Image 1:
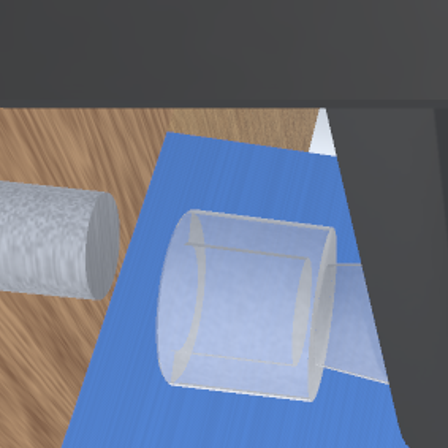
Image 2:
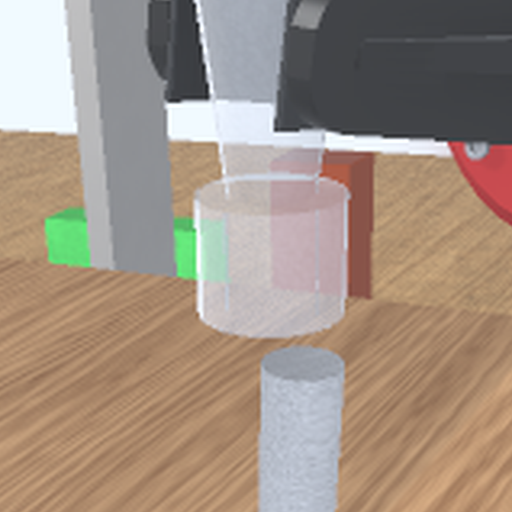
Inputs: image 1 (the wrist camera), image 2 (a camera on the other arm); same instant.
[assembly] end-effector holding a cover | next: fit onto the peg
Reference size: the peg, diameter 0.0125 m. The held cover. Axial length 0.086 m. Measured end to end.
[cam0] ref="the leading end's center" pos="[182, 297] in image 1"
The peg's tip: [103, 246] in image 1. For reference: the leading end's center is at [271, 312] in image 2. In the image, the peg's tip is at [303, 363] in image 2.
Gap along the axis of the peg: 9 mm
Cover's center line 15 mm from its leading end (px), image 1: [308, 312]
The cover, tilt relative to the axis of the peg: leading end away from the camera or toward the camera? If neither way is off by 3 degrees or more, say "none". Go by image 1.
none
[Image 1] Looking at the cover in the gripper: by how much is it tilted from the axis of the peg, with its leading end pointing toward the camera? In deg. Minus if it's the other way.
-2
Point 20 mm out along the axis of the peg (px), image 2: [308, 230]
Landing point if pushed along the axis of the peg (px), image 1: [105, 289]
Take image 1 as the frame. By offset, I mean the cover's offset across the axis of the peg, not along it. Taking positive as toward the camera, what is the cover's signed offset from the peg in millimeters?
-2 mm
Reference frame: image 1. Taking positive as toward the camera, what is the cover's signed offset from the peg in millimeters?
-2 mm
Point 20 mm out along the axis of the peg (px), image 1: [277, 264]
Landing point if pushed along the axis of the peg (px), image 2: [270, 369]
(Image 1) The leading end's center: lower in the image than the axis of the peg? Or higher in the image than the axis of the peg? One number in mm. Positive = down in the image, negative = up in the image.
+5
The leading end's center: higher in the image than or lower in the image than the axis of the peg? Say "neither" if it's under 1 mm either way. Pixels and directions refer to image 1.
Lower
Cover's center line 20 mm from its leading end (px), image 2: [271, 168]
